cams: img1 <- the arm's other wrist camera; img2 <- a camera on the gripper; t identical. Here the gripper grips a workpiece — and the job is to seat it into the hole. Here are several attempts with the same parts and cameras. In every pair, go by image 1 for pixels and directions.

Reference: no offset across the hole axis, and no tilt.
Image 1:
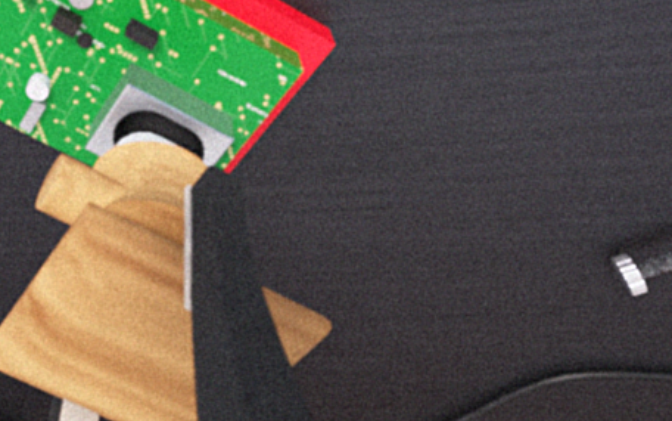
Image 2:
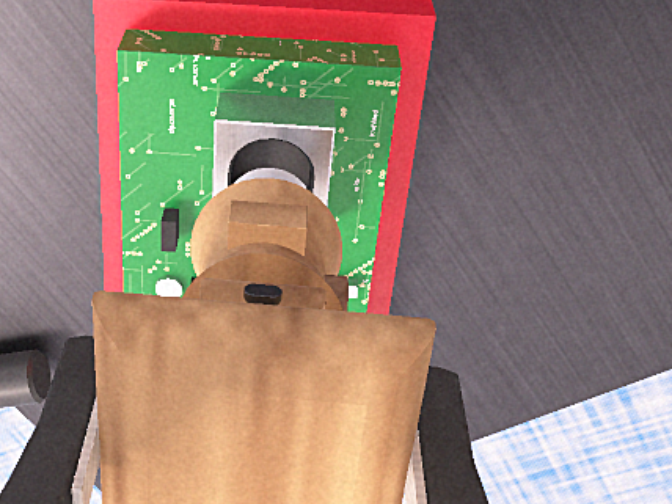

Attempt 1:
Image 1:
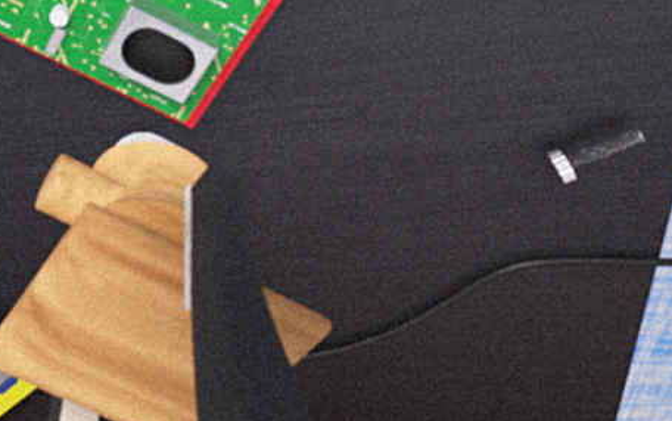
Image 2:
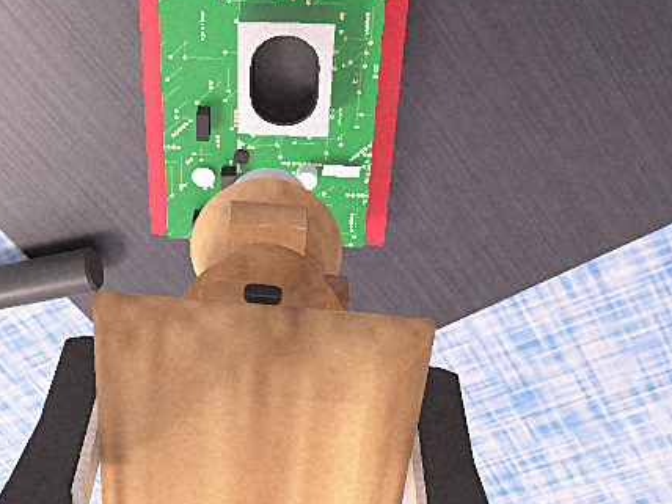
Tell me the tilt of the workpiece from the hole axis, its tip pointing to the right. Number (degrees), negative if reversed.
0.0

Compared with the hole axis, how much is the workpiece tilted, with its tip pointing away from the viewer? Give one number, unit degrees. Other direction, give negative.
0.0

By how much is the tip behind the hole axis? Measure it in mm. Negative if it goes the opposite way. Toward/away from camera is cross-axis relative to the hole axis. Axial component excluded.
-1.0

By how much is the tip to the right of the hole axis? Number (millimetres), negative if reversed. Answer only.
1.6

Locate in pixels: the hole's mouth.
(158, 57)

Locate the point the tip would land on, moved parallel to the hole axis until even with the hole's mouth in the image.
(163, 54)

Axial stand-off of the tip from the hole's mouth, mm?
58.8 mm

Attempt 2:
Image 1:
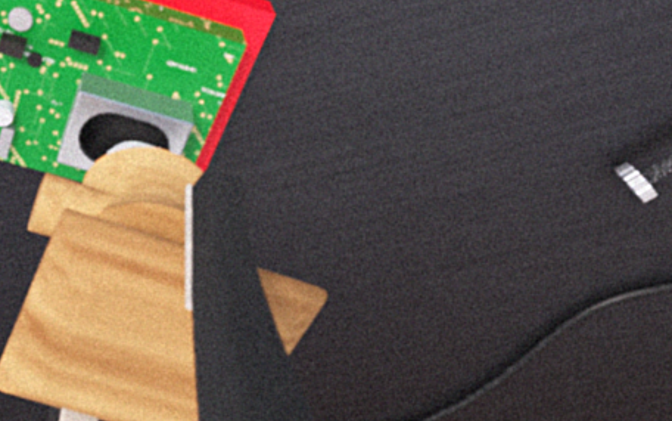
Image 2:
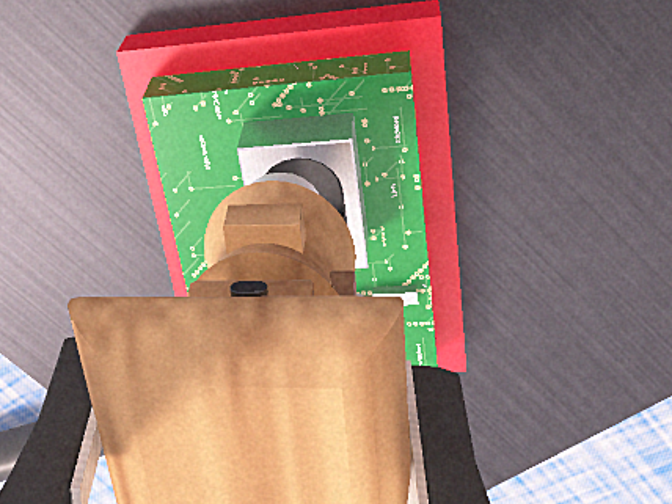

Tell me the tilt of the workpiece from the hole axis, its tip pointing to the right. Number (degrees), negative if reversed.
-0.3

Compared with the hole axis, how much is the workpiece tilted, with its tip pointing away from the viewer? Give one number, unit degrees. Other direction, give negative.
0.2

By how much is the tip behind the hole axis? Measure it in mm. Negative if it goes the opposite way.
-0.3

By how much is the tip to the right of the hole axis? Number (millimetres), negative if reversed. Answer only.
6.2

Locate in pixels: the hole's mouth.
(124, 144)

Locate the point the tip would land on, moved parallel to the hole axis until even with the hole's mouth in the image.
(147, 143)

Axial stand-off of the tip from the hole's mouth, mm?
13.0 mm

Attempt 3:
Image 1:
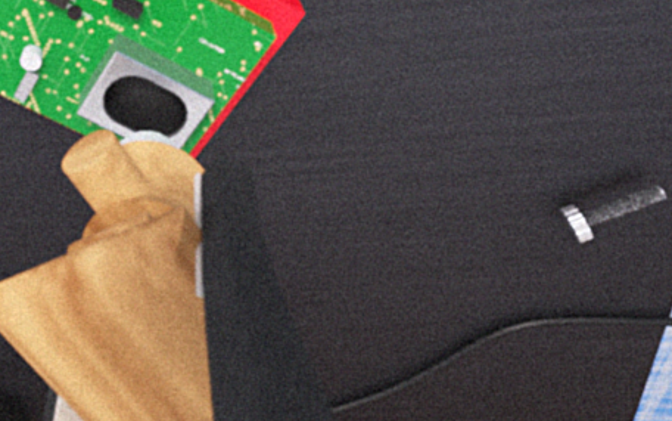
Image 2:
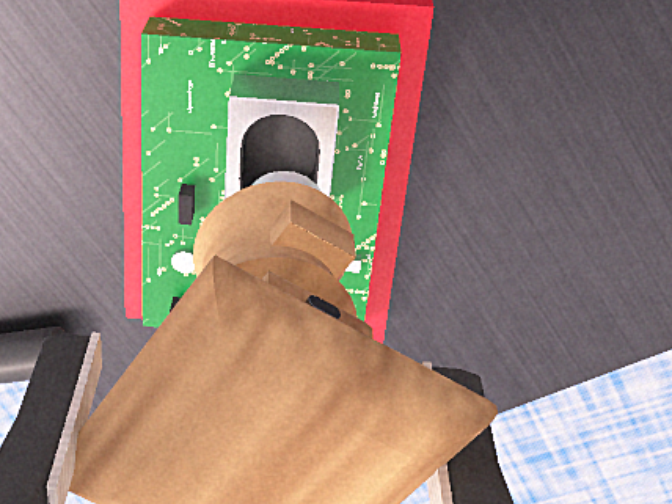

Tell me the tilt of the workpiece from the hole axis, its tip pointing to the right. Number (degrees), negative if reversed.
2.6

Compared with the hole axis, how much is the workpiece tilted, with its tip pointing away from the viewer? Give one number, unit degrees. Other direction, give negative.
-0.2

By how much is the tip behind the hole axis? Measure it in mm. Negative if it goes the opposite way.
1.7

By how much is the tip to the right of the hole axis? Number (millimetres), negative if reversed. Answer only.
2.6

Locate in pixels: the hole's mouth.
(145, 108)

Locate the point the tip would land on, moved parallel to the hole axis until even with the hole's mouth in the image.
(154, 113)

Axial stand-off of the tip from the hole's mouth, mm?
25.1 mm

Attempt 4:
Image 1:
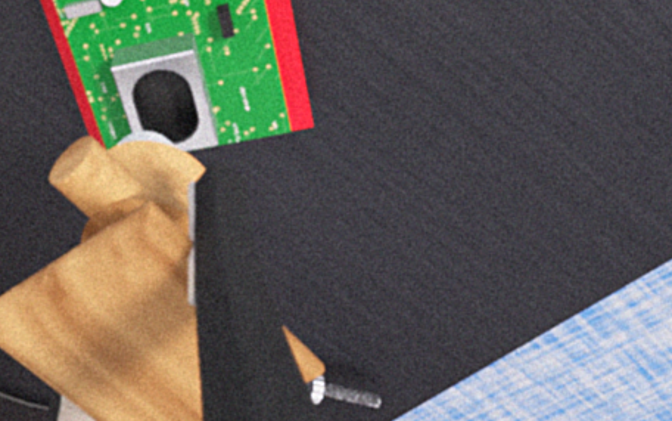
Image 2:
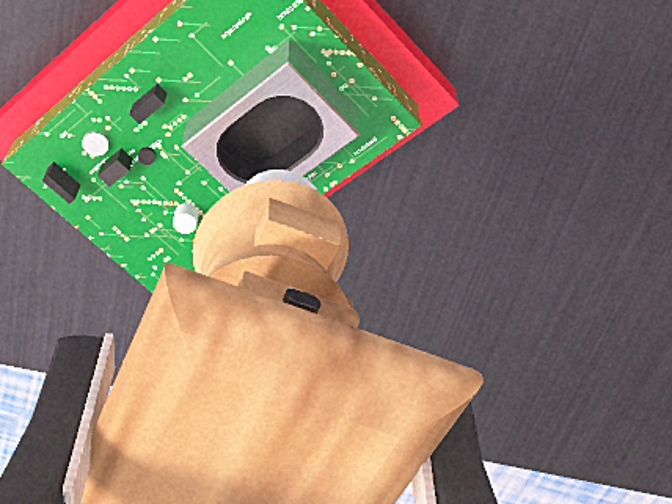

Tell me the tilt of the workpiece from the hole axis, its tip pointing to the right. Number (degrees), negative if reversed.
0.0

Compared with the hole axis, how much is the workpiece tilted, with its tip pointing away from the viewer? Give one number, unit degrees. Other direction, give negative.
0.0

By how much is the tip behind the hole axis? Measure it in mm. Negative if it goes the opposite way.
0.8

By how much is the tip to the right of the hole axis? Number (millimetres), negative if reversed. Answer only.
-1.7

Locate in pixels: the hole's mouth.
(165, 108)

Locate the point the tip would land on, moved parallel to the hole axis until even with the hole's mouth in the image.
(159, 110)

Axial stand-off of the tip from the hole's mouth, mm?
26.2 mm
